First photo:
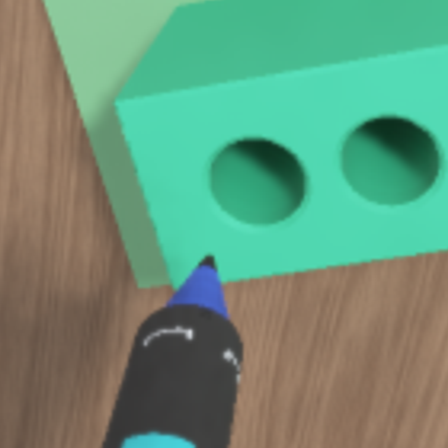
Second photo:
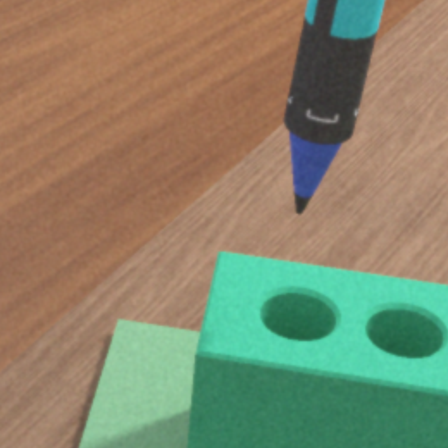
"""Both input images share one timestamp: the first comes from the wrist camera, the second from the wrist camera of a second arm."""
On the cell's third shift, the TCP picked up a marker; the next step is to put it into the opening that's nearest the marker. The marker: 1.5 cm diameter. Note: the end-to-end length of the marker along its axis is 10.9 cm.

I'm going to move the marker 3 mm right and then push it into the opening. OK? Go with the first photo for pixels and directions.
No. Tilt the marker's tail end 4° left, pivoting on its leading end. Then make that move, and slide it straight in.
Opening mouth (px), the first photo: (256, 185)
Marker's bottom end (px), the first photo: (209, 258)
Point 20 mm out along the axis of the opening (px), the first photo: (236, 246)
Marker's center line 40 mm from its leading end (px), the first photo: (169, 434)
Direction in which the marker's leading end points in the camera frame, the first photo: [0.00, -0.36, 0.93]
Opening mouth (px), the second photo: (298, 313)
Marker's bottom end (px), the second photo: (299, 212)
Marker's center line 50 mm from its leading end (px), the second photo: (342, 15)
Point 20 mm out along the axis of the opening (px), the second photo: (307, 242)
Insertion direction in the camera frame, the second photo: [-0.03, 0.87, 0.50]
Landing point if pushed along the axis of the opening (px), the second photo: (287, 305)
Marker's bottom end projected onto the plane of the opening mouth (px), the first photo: (238, 177)
